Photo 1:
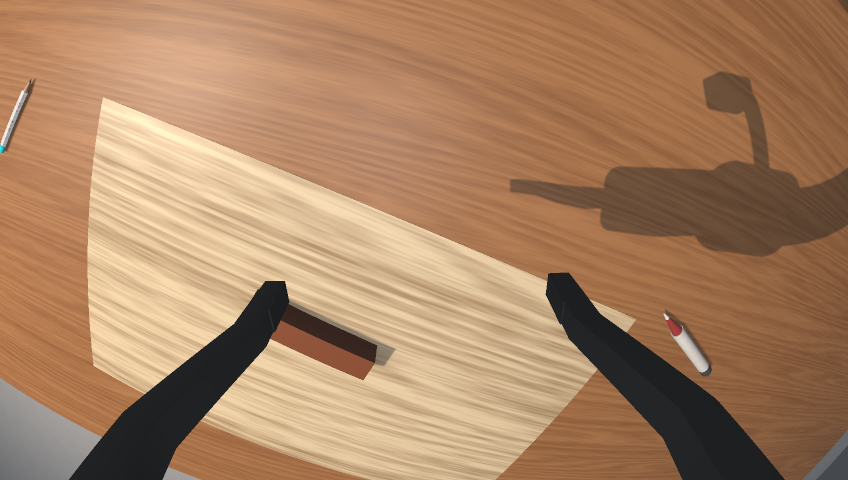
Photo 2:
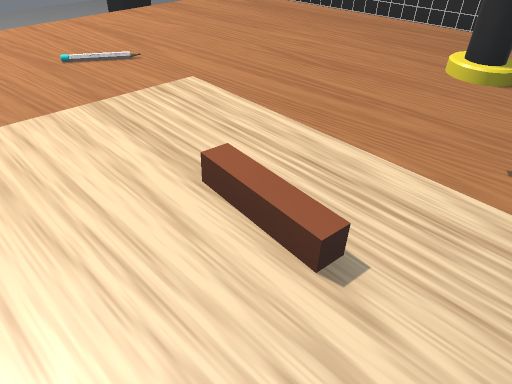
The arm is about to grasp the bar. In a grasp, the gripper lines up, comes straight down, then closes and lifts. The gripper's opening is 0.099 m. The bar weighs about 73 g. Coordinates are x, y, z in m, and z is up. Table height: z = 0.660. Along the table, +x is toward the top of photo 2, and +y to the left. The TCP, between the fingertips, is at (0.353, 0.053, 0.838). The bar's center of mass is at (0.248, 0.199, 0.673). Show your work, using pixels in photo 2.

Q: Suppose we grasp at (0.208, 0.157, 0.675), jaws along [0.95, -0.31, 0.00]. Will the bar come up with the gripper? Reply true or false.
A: Open fingertips: (322, 299) and (347, 193)
Their height above the table: 0.015 m
Way in: clear.
The fingers overlap it by 0.011 m from their tips.
They meet a corner or a slope.
That's too steep for friction to hold.
Answer: false
